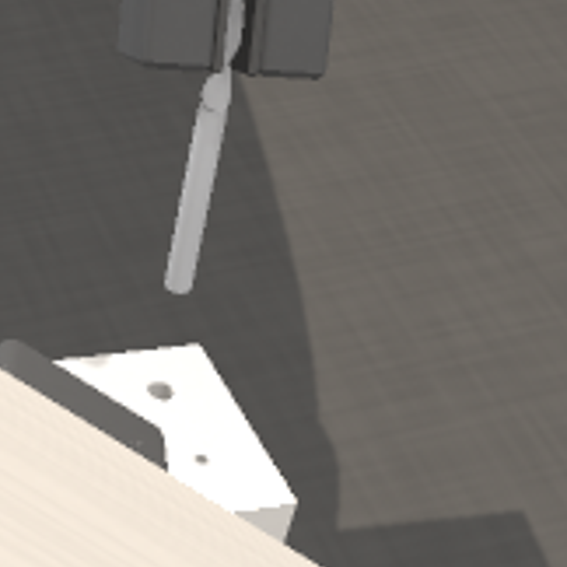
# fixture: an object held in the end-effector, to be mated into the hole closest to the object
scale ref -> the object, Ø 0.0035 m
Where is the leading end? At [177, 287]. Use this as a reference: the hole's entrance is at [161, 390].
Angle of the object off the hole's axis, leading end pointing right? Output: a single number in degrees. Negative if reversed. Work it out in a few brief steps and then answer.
Leading end at [177, 287]
30 mm back along its center line: [217, 88]
If it were straight, that would be at [225, 87]
The difference has a component of 7.3 px left
At about 8.35 px/mm, that's 7.3 / 8.35 = 0.9 mm
Its rear end leans asin(0.9 / 30) = 2° that way, so its leading end points right
=> 2
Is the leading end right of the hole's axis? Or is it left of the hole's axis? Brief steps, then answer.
Leading end at [177, 287], hole at [161, 390]
Gap along the axis ≈ 17.6 mm
Pushed straight in, it lands at [153, 389]
Its miss has a component of 8.2 px left
Scale that way ≈ 7.33 px/mm
Offset = 8.2 / 7.33 = 1.1 mm
=> Left
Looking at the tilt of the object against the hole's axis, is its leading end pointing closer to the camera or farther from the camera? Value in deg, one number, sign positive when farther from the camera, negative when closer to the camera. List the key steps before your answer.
Leading end at [177, 287]
30 mm back along its center line: [217, 88]
If it were straight, that would be at [225, 87]
The difference has a component of 3.0 px closer to the camera
At about 4.25 px/mm, that's 3.0 / 4.25 = 0.7 mm
Its rear end leans asin(0.7 / 30) = 1° that way, so its leading end points farther from the camera
=> 1
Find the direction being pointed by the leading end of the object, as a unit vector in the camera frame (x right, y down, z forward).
[-0.13, 0.71, 0.69]
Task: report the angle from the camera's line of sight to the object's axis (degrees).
53°
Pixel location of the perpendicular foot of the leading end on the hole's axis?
[186, 288]
